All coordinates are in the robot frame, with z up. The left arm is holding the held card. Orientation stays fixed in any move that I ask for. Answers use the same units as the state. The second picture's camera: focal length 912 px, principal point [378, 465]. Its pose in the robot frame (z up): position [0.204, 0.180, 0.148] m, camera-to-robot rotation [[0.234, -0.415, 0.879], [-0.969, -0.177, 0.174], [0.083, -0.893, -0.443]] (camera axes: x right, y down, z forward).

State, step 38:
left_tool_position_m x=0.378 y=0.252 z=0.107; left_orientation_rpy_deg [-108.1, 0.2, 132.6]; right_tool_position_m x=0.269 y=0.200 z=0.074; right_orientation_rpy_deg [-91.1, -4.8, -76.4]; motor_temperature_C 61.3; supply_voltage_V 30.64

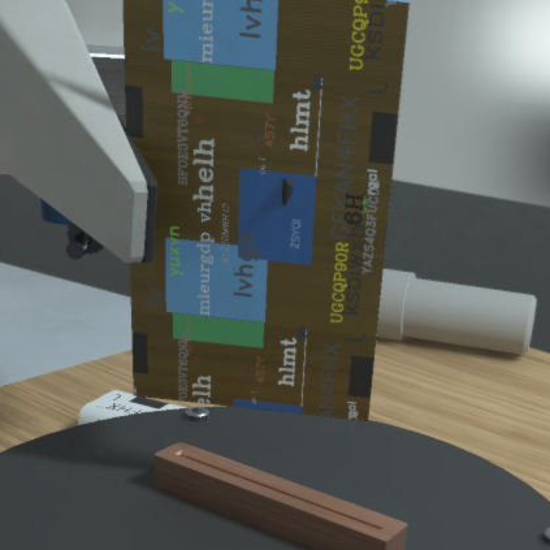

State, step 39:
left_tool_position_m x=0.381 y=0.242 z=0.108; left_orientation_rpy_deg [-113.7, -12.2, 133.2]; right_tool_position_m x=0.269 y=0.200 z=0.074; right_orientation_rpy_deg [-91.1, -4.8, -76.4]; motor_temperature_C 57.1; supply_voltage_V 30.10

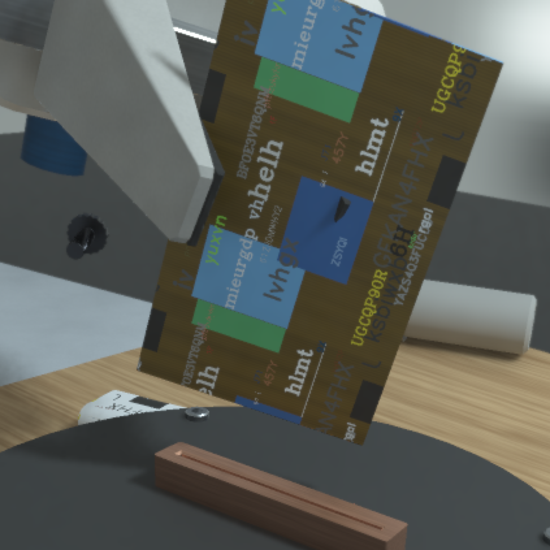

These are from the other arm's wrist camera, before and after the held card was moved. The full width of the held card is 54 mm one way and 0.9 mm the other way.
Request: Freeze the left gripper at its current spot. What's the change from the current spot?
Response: x=0.000 y=0.000 z=0.000
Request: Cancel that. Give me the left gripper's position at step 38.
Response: x=0.378 y=0.252 z=0.107
